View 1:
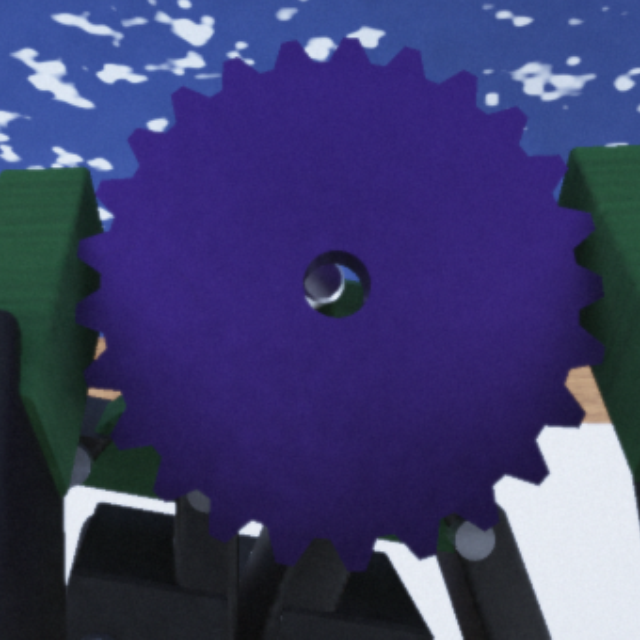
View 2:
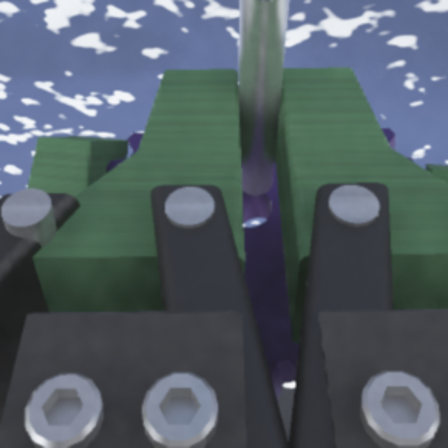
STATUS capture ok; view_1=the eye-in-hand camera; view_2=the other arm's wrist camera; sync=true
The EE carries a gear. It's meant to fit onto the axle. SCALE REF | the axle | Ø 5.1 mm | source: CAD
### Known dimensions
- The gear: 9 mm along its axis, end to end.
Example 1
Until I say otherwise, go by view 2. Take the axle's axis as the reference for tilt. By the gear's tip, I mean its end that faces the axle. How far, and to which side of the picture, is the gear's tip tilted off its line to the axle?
9° to the left
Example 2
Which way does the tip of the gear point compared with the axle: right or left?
Left
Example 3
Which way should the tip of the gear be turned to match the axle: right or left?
Right
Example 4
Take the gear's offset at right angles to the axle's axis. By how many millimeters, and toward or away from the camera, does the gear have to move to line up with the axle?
2.0 mm away from the camera.
